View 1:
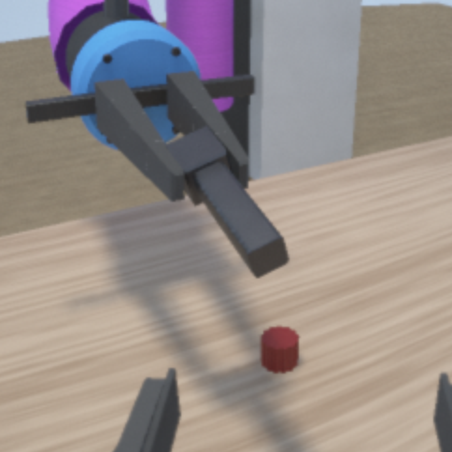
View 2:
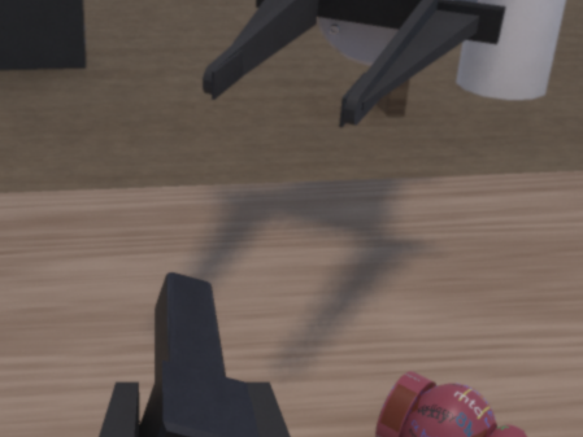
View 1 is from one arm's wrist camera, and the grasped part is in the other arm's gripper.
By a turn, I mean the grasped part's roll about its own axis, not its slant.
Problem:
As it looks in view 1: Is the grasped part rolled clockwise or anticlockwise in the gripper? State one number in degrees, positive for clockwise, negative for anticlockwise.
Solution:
-17

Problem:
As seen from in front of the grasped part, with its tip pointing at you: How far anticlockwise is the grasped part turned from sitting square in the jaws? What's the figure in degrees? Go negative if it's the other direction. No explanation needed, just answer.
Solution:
+17

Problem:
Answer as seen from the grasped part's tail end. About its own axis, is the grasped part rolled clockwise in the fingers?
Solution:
yes

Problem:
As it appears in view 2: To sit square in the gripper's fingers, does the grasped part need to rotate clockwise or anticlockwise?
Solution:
anticlockwise
